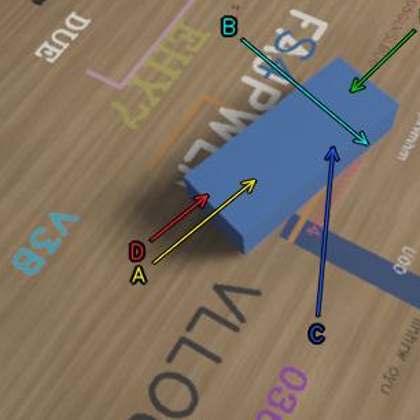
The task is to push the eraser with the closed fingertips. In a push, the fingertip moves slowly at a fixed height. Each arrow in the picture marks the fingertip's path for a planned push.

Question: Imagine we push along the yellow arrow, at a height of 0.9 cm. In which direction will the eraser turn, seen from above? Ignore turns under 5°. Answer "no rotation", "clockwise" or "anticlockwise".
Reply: no rotation
